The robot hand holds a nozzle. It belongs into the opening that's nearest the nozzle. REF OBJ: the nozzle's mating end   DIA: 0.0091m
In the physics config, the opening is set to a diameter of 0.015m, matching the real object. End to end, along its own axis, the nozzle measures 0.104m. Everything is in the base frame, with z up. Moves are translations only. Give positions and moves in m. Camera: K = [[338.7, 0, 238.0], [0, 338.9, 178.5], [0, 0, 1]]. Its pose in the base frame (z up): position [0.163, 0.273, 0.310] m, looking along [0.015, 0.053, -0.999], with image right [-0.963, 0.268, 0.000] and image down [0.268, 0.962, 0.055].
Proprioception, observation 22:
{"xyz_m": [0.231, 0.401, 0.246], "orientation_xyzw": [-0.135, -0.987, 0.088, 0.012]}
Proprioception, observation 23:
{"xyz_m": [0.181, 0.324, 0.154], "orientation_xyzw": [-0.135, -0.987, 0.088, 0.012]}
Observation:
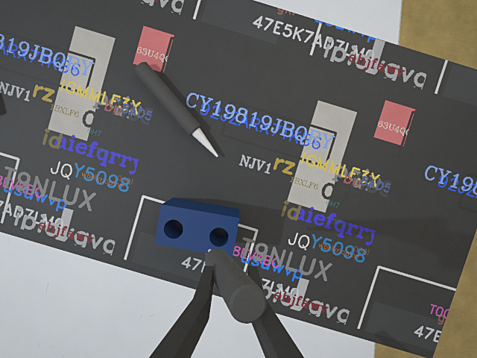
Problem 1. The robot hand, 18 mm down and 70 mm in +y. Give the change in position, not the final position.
[0.000, 0.070, -0.018]

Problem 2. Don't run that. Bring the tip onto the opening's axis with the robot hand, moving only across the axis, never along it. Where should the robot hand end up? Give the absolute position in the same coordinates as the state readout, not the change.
[0.178, 0.326, 0.154]

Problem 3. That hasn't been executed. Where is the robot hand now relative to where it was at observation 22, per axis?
[-0.050, -0.077, -0.092]

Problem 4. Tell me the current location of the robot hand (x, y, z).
[0.181, 0.324, 0.154]
